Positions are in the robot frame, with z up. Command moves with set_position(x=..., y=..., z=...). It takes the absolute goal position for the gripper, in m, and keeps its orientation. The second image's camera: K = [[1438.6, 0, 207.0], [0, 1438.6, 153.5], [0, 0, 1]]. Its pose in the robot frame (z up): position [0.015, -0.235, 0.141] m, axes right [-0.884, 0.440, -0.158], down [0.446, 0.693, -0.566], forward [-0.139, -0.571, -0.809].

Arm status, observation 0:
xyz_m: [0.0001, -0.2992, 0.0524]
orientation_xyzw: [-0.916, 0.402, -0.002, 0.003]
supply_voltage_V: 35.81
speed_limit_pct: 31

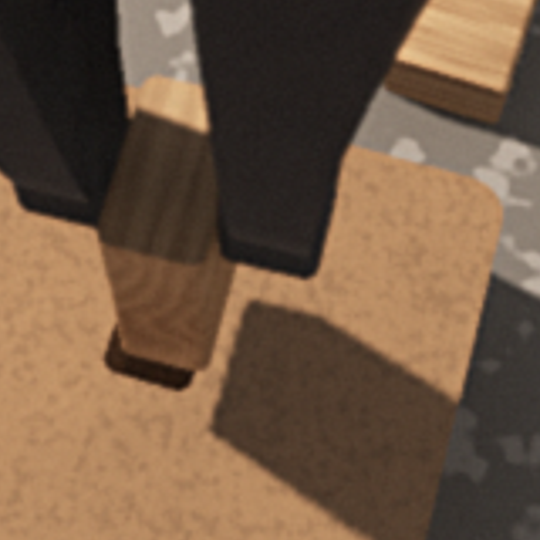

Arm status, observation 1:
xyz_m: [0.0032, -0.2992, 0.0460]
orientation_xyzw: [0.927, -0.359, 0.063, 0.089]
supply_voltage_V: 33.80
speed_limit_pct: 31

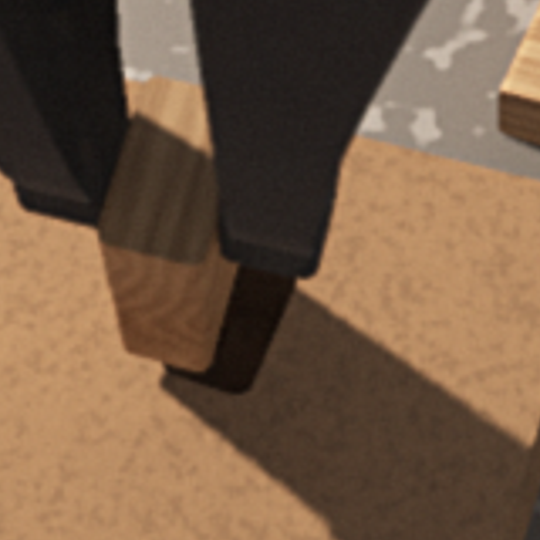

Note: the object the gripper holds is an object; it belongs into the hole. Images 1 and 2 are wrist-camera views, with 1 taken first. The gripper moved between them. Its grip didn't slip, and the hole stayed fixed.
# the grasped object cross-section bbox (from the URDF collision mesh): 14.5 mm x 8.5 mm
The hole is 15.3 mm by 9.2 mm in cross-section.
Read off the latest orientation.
[0.927, -0.359, 0.063, 0.089]
